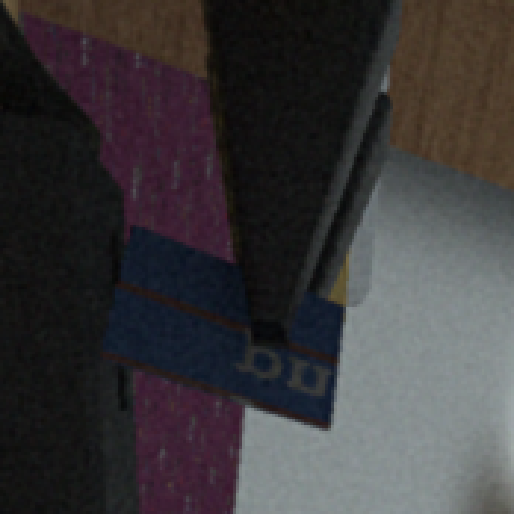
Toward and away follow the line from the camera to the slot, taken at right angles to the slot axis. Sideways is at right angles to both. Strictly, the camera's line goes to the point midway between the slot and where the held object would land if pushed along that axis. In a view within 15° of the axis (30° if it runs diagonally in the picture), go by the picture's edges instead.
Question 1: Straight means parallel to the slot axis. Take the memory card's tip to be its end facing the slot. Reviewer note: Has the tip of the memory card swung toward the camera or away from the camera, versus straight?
The tip has swung 11° toward the camera.
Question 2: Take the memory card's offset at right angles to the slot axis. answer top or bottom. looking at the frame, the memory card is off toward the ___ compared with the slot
top
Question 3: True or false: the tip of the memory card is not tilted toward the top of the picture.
False
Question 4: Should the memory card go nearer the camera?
No
